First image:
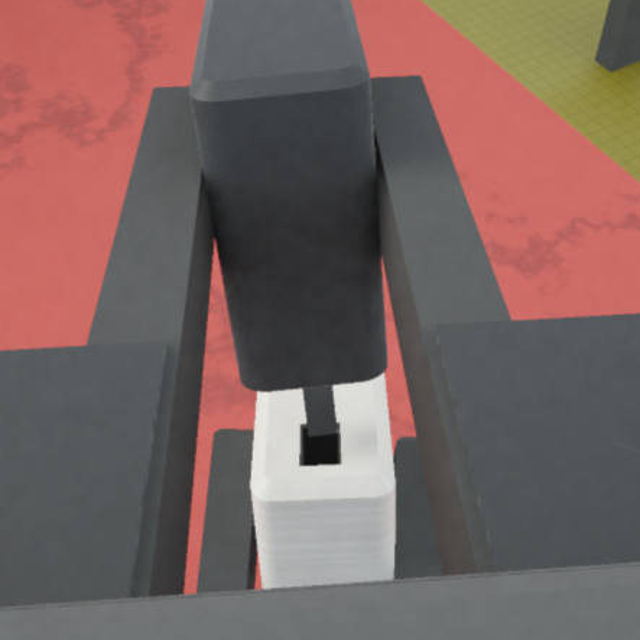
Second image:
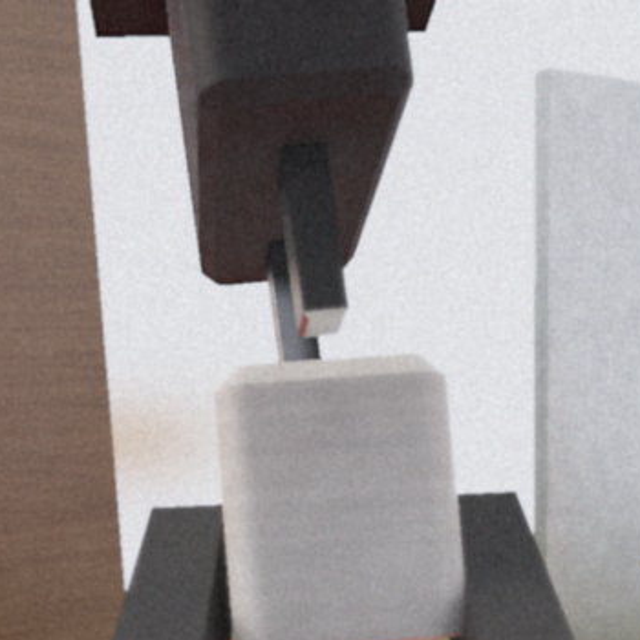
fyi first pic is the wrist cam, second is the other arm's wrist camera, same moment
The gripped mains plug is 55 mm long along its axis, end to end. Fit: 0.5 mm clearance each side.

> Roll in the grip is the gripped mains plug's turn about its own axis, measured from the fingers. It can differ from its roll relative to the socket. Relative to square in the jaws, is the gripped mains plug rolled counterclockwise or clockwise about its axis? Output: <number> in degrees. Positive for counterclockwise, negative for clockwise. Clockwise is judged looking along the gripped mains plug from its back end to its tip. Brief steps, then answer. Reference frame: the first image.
Across its tip, its midline runs from (304, 369) to (331, 367)
Square in the fingers, that would run from (304, 369) to (331, 367)
So it's rolled about 0°
So: 0

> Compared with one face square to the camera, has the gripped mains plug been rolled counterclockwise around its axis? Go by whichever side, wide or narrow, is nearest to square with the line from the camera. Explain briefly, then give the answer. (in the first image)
Across its tip, its midline runs from (304, 369) to (331, 367)
Square to the camera, that would run from (304, 370) to (331, 366)
So it's rolled about 2° clockwise
So: No

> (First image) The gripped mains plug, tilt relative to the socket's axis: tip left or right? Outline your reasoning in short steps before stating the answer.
Tip at (318, 368)
50 mm back along its center line: (281, 48)
If it were straight, that would be at (300, 48)
The difference has a component of 19.7 px left
At about 8.37 px/mm, that's 19.7 / 8.37 = 2.4 mm
Its back end leans asin(2.4 / 50) = 3° that way, so its tip points right
So: Right

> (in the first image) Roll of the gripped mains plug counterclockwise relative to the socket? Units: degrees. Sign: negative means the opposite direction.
2

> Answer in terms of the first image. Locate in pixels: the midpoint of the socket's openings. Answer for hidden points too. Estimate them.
(319, 390)

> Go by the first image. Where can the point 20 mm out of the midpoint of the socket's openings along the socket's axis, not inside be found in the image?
(313, 282)

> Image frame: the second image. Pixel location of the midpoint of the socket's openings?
(316, 405)

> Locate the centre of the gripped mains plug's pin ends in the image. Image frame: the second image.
(312, 360)

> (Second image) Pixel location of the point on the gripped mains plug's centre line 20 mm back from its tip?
(285, 159)

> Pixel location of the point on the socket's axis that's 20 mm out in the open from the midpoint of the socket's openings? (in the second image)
(298, 203)

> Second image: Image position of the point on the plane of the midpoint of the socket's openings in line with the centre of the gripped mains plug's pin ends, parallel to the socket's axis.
(316, 405)

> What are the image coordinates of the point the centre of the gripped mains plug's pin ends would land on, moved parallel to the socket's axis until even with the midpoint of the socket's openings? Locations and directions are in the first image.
(319, 390)
